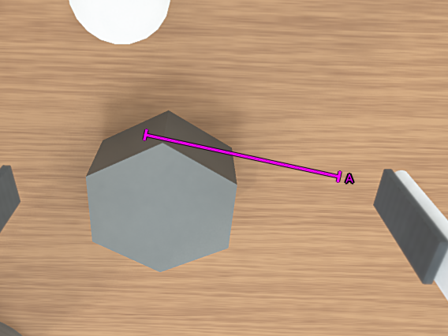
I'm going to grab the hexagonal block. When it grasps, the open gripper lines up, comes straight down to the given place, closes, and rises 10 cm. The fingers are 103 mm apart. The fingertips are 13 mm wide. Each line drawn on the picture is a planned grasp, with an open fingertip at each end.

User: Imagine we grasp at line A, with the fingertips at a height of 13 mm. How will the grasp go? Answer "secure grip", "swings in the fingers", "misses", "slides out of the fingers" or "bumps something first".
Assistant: bumps something first
